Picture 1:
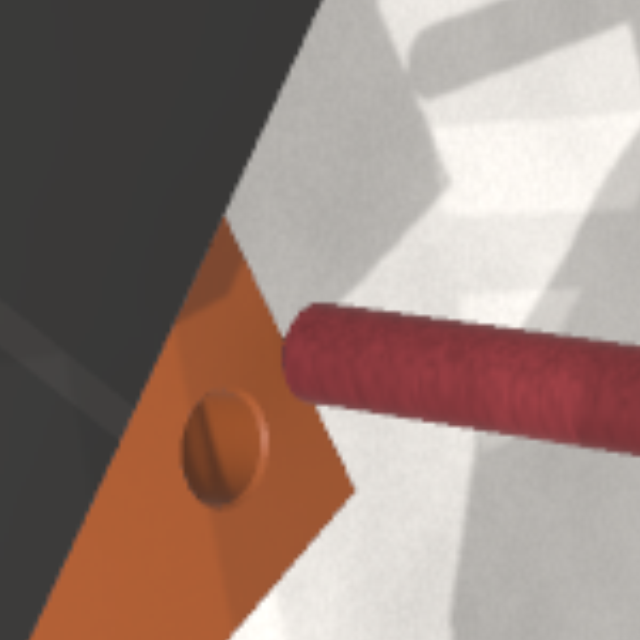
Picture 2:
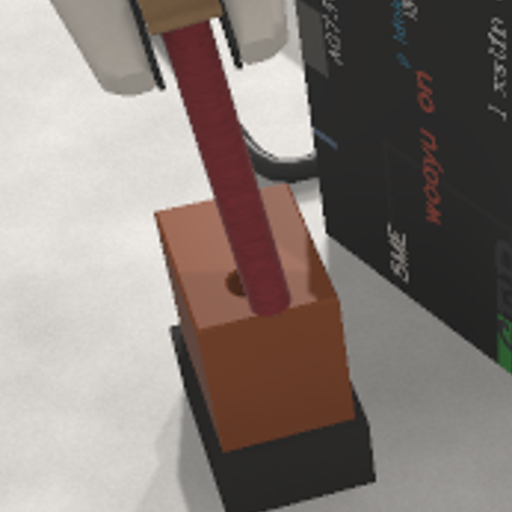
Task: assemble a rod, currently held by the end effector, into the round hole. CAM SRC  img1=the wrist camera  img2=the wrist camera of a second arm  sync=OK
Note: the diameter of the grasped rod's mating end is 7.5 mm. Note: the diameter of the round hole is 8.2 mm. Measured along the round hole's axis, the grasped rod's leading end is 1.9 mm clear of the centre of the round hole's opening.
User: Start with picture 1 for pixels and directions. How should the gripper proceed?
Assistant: Swing the rod's back end 5 degrees toward the top of the picture and 3 degrees toward the viewer, pivoting on its tip. Move the rod 7.4 mm toward the bottom of the picture and 6.2 mm toward the viewer. Then slide it straight in.
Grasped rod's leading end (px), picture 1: [309, 351]
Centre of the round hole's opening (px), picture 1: [225, 448]
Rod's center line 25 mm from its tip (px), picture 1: [591, 393]
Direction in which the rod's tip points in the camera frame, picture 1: [-0.86, -0.10, 0.50]
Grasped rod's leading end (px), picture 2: [271, 304]
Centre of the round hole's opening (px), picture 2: [250, 281]
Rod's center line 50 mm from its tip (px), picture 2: [195, 60]
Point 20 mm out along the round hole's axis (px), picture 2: [233, 191]
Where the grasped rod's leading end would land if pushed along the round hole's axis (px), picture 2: [272, 312]
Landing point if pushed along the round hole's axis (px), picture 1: [290, 350]
